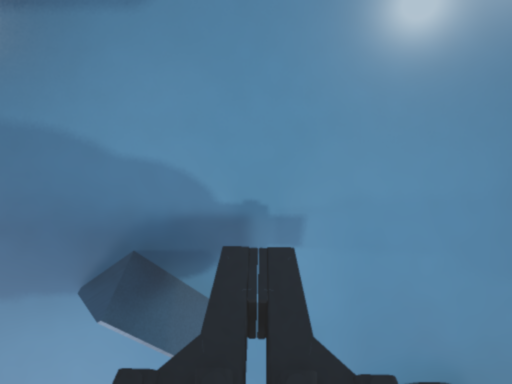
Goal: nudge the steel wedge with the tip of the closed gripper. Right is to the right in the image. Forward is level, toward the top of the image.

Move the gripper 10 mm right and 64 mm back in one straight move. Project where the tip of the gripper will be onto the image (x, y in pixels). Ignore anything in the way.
(281, 362)

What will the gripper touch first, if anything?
Nothing

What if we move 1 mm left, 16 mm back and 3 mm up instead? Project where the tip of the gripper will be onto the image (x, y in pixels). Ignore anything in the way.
(253, 305)

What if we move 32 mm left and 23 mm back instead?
(165, 307)

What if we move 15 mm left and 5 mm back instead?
(209, 277)
